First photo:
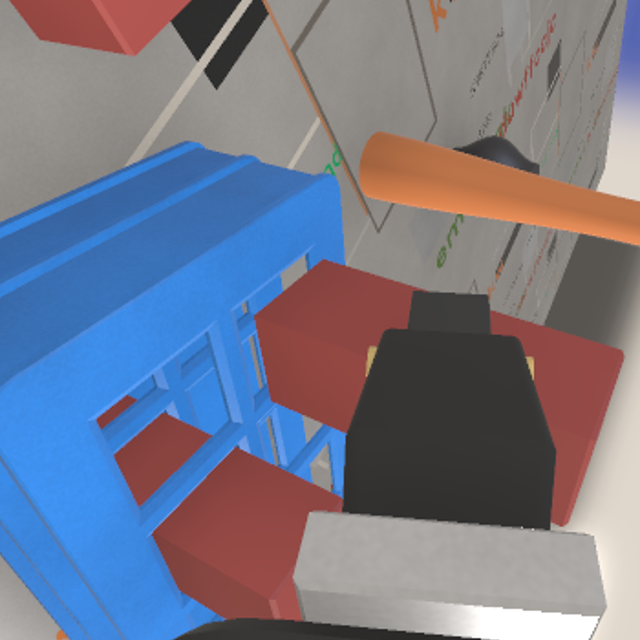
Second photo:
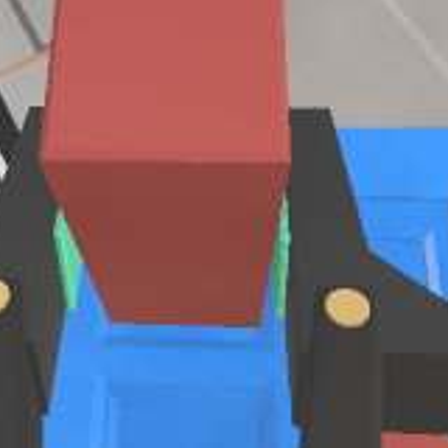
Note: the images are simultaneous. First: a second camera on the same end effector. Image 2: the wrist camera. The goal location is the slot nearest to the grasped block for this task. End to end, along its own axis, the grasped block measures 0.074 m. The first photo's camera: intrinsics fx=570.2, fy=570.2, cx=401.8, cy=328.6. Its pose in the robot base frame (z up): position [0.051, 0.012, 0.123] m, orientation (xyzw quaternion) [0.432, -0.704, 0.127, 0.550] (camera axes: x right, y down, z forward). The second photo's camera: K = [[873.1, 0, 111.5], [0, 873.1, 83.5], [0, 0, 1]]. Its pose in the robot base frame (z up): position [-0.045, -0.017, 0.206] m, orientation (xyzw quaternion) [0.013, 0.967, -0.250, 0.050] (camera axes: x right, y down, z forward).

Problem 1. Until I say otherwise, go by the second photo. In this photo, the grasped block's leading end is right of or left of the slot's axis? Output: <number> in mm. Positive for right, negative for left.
0.1
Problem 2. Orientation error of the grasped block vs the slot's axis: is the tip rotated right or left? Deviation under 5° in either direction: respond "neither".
neither
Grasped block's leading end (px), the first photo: (294, 328)
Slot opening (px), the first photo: (285, 326)
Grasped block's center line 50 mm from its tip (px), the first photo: (483, 397)
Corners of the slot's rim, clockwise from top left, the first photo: (238, 311), (312, 253), (321, 338), (257, 401)
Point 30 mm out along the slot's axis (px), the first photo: (391, 365)
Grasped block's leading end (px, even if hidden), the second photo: (185, 254)
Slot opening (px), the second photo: (185, 261)
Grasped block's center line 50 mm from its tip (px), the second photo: (174, 141)
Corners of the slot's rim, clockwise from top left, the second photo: (116, 191), (258, 193), (262, 339), (107, 334)
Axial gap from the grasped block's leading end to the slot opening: 2.4 mm
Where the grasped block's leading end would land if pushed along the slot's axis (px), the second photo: (185, 258)
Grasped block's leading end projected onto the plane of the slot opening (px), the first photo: (286, 325)
